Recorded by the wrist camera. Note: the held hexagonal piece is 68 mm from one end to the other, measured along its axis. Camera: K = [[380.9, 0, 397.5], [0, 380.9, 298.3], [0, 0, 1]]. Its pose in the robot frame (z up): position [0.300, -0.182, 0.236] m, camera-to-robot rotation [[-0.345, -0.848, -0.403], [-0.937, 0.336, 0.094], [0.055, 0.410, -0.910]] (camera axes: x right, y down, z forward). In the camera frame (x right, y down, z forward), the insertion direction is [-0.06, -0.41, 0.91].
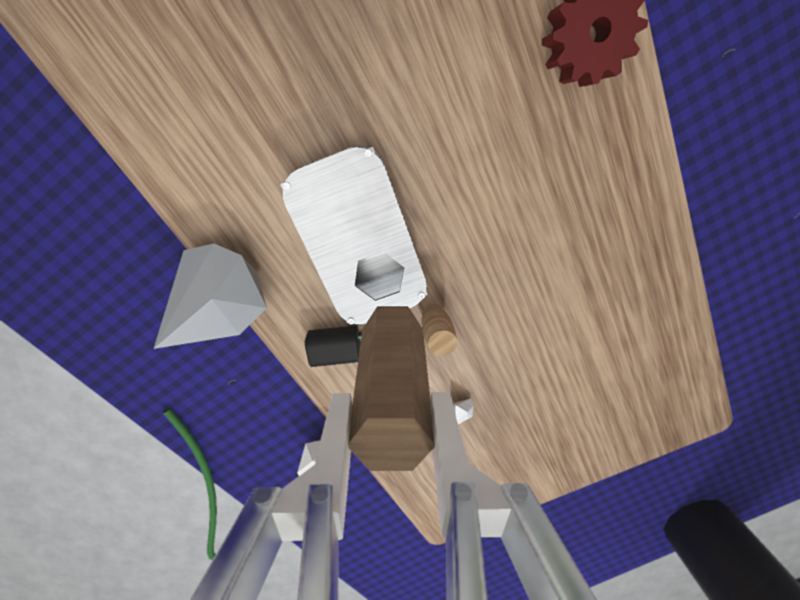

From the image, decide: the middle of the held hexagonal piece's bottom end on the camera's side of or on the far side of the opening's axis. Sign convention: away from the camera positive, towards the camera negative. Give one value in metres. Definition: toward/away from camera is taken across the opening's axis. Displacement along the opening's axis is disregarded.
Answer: +0.008
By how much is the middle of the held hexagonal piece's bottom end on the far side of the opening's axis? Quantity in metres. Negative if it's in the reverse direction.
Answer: +0.008
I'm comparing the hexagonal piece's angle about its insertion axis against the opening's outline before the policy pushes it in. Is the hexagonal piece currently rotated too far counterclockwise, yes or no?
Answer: No.
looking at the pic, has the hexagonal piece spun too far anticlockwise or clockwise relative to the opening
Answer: clockwise
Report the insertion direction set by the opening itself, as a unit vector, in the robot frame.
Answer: [0.00, 0.00, -1.00]
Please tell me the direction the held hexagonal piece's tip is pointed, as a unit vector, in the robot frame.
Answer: [0.07, -0.08, -0.99]
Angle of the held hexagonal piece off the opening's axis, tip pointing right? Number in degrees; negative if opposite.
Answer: +3
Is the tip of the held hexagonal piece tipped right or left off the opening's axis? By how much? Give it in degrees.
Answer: right, 3°
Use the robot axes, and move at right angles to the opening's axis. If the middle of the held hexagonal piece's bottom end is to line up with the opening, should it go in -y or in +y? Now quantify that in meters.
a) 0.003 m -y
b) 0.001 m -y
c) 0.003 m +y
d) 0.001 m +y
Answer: c
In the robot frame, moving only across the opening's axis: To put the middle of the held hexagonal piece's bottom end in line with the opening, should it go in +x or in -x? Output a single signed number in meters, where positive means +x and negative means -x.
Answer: +0.009
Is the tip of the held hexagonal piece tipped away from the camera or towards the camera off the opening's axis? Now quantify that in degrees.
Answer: towards, 5°
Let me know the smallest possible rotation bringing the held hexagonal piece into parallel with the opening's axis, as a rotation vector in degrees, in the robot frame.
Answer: [5, 4, 0]
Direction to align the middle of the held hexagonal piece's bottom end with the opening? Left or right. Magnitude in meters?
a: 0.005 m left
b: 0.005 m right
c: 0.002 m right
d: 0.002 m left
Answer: a
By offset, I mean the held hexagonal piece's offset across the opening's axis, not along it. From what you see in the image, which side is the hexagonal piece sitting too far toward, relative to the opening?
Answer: The right
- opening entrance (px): (379, 276)
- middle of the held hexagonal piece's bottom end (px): (392, 328)
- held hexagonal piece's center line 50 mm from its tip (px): (391, 404)
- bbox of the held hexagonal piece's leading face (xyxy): [364, 306, 421, 349]
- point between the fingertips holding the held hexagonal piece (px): (391, 407)
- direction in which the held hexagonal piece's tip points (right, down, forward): [-0.01, -0.49, 0.87]
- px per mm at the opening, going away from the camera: 1.6
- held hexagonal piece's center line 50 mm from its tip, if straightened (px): (398, 394)
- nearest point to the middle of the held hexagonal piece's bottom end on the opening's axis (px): (380, 314)
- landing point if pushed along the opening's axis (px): (389, 289)
